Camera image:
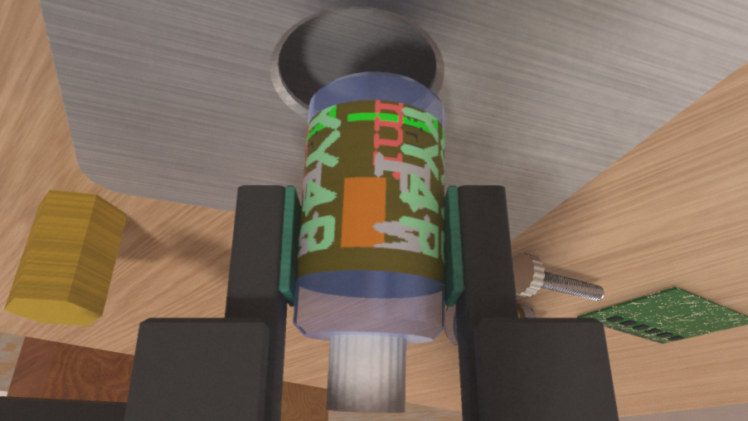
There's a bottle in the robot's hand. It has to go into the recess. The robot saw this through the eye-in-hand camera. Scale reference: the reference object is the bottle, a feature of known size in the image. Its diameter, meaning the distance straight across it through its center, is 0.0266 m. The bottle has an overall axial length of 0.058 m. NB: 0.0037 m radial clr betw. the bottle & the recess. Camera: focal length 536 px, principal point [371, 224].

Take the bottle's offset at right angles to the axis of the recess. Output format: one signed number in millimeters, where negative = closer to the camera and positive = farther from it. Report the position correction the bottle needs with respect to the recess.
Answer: 4
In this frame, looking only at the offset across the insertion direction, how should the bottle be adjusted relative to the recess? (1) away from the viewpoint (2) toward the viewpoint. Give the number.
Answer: 1
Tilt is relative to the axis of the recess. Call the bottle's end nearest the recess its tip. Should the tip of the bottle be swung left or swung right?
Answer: It should be swung left.
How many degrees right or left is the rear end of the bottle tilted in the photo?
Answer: 2° left.
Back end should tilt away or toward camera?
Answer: toward
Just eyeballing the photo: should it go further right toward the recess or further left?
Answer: It should go further left.
